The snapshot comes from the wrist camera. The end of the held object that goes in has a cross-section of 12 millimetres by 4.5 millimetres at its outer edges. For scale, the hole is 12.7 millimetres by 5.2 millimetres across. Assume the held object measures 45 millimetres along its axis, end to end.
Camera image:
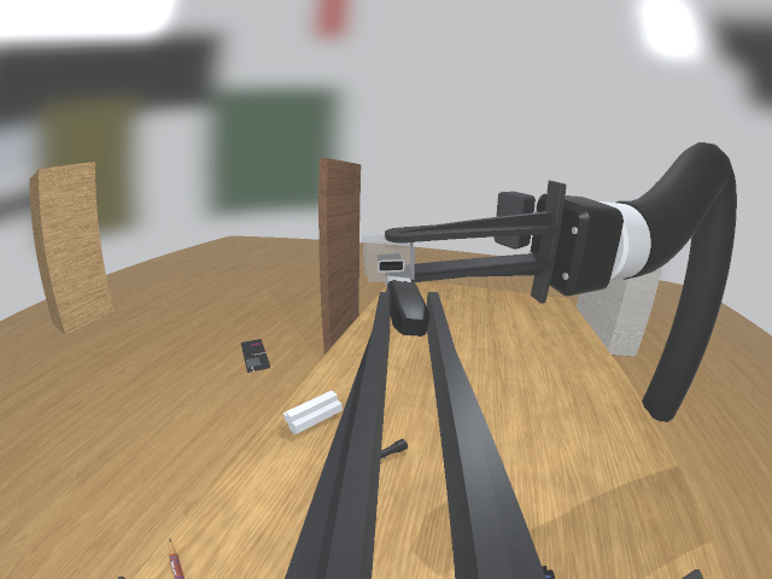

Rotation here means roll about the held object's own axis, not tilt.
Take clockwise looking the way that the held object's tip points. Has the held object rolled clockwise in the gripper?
Yes
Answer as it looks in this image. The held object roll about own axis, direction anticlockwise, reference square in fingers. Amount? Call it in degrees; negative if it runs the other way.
-11
